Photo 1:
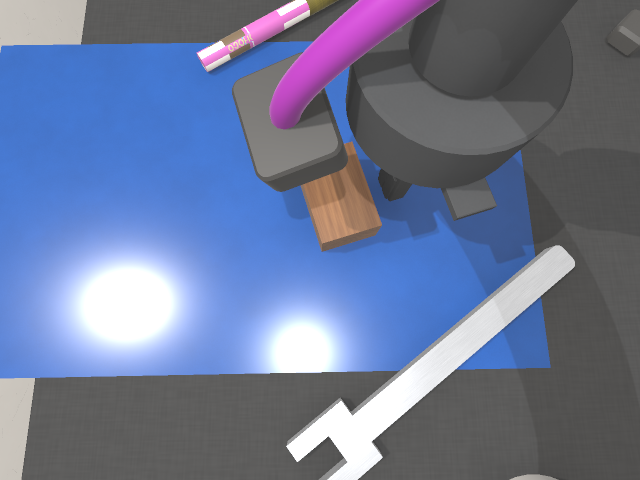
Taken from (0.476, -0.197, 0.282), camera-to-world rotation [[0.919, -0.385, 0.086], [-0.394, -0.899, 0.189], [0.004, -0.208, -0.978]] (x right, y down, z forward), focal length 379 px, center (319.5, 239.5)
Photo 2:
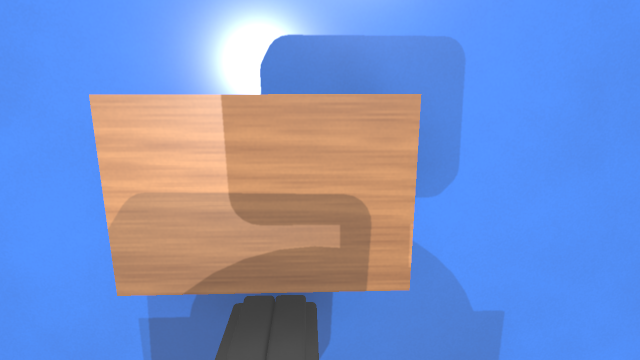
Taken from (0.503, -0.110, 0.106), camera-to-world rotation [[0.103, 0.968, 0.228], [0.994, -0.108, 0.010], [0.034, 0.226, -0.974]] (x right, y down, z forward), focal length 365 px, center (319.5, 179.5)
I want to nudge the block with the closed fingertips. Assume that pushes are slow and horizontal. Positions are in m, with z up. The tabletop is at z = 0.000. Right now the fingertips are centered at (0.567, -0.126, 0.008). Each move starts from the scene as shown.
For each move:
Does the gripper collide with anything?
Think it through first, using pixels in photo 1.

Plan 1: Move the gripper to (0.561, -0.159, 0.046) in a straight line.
Path of the gripper's tip: (390, 185) to (415, 213)
Height above the table: 0.008 m to 0.046 m
Nothing is in the way.
Answer: No.

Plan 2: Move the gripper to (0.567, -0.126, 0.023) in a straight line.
Path of the gripper's tip: (390, 185) to (394, 178)
Height above the table: 0.008 m to 0.023 m
Nothing is in the way.
Answer: No.

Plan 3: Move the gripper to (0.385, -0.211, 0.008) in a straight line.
Path of the gripper's tip: (390, 185) to (202, 395)
Height above the table: 0.008 m to 0.008 m
After 0.018 m, a finger hits the block at (365, 203).
Answer: Yes.

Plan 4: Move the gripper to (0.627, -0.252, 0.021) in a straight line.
Path of the gripper's tip: (390, 185) to (554, 307)
Height above the table: 0.008 m to 0.021 m
Nothing is in the way.
Answer: No.
